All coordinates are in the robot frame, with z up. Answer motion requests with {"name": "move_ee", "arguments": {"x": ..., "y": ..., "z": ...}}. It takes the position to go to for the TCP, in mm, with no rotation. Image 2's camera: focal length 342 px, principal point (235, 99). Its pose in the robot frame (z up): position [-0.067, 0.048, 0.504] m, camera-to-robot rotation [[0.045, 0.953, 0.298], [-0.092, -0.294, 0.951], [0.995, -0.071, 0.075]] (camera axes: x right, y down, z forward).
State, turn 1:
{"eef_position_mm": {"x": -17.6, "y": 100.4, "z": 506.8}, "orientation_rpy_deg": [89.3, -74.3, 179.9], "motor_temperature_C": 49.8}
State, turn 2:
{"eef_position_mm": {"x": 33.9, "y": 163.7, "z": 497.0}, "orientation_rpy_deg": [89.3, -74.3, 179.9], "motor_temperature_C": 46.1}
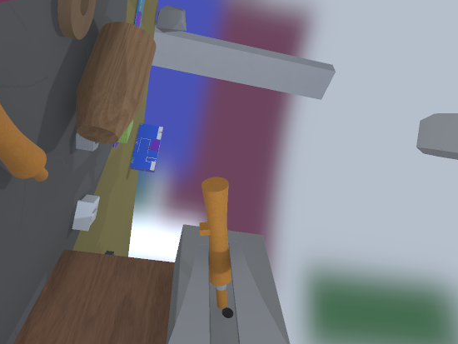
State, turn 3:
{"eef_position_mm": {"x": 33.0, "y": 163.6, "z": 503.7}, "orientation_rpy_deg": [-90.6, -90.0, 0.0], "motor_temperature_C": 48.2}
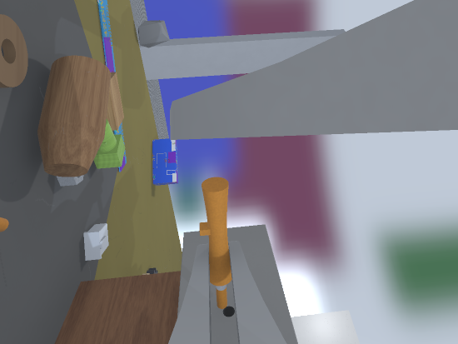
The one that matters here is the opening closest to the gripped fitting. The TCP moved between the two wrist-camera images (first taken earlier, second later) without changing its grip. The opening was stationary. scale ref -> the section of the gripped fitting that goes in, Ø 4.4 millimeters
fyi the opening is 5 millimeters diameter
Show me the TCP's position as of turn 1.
{"x": -17.6, "y": 100.4, "z": 506.8}
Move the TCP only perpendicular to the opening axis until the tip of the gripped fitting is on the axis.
{"name": "move_ee", "arguments": {"x": 33.0, "y": 161.4, "z": 506.3}}
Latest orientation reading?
[-90.6, -90.0, 0.0]
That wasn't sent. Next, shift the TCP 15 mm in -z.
{"name": "move_ee", "arguments": {"x": 33.0, "y": 163.6, "z": 488.7}}
